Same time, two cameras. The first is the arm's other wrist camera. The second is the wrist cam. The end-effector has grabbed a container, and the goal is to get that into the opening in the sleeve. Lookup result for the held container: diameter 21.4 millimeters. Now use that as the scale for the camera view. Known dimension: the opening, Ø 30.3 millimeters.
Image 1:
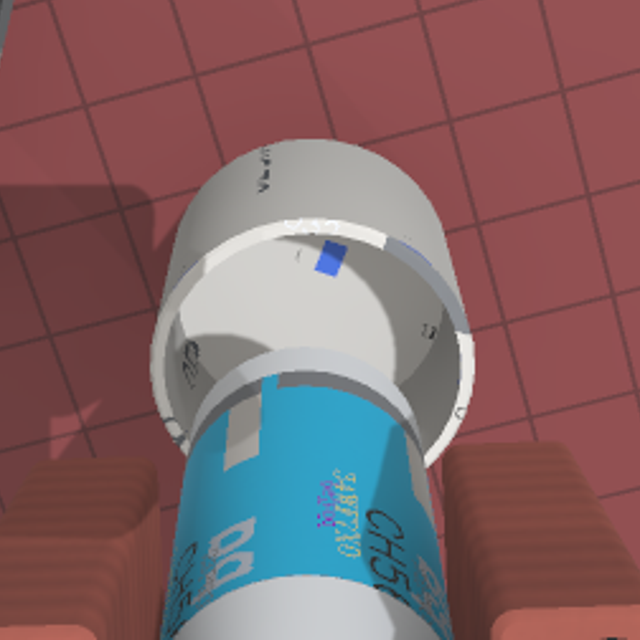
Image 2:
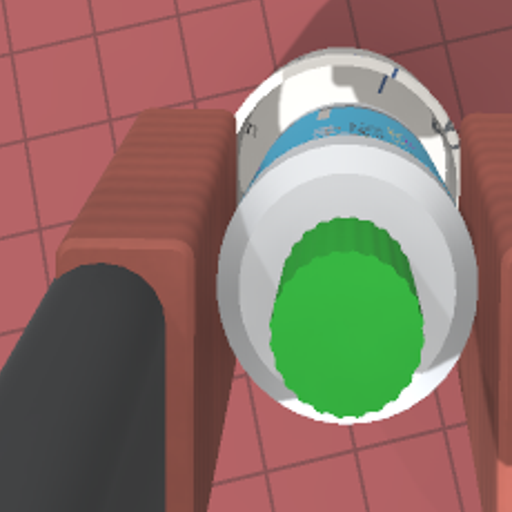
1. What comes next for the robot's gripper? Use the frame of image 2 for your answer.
It's lined up and straight, so guide it straight in.
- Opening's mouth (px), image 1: (312, 371)
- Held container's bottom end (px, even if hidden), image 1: (305, 439)
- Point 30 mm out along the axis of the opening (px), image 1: (316, 554)
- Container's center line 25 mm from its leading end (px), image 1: (306, 616)
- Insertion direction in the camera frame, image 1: [0.01, -0.26, 0.97]
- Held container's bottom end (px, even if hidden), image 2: (347, 192)
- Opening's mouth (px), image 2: (341, 184)
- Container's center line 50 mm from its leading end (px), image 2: (346, 311)
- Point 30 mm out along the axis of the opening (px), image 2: (339, 232)
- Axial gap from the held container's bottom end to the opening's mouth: 11.4 mm
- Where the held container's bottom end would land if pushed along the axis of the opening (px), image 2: (347, 177)
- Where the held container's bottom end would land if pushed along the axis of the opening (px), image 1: (304, 379)
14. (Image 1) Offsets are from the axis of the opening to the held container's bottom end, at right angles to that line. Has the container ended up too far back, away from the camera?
Yes
